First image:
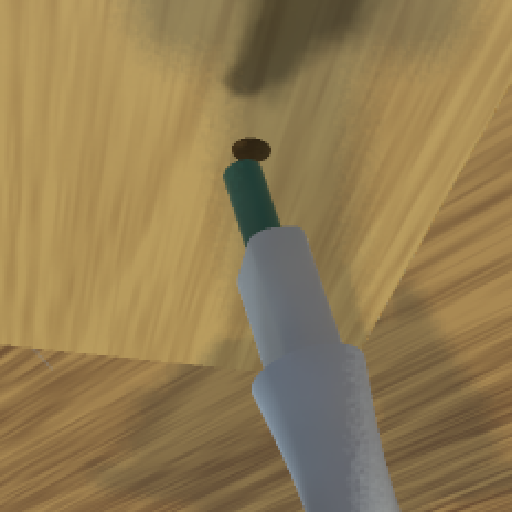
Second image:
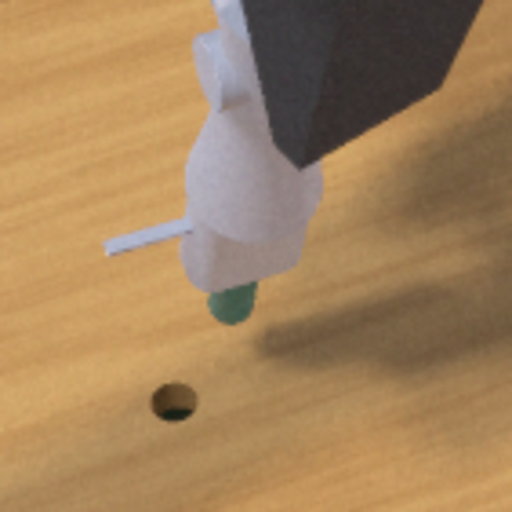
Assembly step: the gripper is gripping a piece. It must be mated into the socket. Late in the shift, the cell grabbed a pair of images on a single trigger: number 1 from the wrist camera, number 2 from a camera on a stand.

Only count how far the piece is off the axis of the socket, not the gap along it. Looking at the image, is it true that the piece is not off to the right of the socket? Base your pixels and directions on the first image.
Yes

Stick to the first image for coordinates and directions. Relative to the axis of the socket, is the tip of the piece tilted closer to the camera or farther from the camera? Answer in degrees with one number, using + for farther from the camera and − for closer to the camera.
+1

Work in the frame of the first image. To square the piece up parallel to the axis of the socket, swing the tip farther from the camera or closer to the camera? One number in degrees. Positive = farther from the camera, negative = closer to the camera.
-1

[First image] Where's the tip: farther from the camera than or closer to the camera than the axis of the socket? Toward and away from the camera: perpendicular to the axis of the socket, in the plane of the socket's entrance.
Closer

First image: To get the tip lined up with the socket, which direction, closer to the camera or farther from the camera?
Farther
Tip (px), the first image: (241, 171)
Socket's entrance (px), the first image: (251, 150)
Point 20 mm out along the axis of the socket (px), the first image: (251, 312)
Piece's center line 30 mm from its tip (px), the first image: (325, 426)
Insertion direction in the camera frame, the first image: [-0.02, -0.95, 0.31]
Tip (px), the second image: (230, 304)
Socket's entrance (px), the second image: (174, 402)
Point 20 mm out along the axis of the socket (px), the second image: (152, 263)
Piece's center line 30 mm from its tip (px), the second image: (259, 148)
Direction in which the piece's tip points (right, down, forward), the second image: [-0.14, 0.38, 0.92]
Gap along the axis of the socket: 8 mm
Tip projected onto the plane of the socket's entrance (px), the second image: (237, 358)
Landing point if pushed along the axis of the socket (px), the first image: (242, 107)
